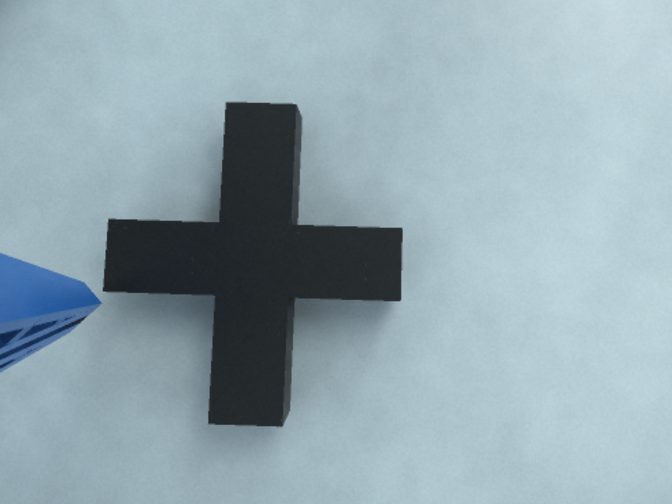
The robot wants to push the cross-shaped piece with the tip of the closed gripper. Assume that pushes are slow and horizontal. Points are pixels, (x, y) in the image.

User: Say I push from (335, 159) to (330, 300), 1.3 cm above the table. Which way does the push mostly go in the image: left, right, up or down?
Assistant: down

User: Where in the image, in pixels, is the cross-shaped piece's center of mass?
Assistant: (258, 259)

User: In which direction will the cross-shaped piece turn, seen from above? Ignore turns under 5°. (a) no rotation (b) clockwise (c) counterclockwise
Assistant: b
